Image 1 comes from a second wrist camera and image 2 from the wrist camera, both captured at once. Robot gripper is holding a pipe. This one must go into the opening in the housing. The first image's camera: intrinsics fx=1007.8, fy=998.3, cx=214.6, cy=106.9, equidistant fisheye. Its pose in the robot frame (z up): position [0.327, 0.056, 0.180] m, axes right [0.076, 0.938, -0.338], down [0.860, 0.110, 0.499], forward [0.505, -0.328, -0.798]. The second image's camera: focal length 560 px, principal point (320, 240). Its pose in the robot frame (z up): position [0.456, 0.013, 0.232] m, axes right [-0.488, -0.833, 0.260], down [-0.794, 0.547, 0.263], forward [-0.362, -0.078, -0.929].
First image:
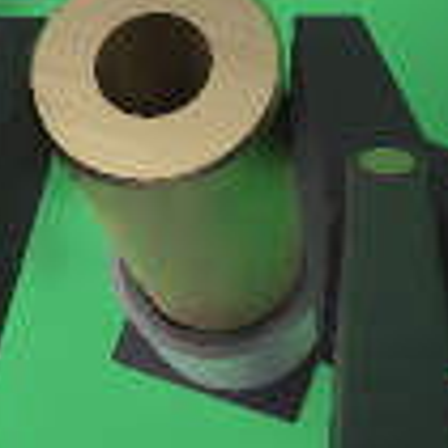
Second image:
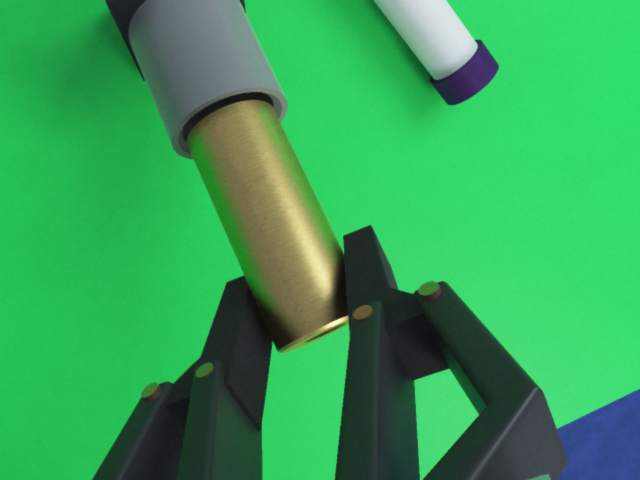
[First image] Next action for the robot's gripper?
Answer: It's lined up and straight, so slide it straight in.
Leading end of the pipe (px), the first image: (218, 249)
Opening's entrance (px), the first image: (216, 251)
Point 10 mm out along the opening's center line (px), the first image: (210, 234)
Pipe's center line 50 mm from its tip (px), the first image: (176, 131)
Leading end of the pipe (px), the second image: (231, 128)
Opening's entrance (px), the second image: (231, 126)
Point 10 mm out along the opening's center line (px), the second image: (243, 154)
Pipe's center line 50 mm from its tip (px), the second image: (298, 274)
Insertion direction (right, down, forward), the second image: [-0.41, -0.88, 0.24]
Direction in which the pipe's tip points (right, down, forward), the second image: [-0.42, -0.88, 0.21]
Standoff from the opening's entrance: 1 mm
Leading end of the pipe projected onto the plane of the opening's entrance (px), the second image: (230, 127)
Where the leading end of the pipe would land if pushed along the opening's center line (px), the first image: (218, 250)
